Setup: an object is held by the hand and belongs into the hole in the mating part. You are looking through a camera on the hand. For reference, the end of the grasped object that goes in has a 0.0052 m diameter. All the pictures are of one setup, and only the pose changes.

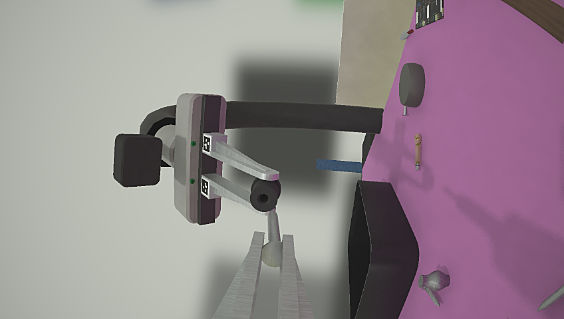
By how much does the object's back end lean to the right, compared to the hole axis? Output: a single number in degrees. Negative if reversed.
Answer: +5
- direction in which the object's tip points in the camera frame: [-0.06, -0.21, 0.98]

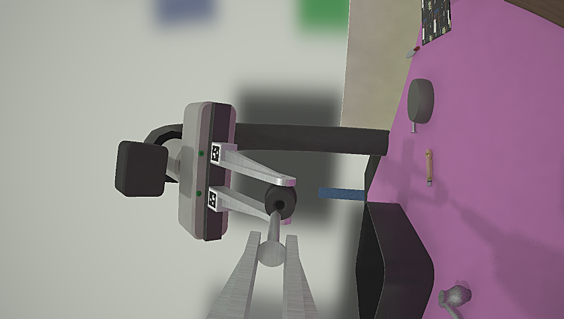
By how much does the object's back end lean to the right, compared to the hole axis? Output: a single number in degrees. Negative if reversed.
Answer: 0
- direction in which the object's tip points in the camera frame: [0.02, -0.19, 0.98]

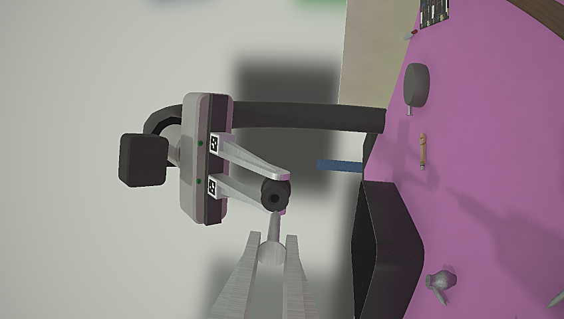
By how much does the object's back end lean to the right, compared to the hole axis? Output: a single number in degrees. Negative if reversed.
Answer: 0
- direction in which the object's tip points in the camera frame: [0.02, -0.19, 0.98]
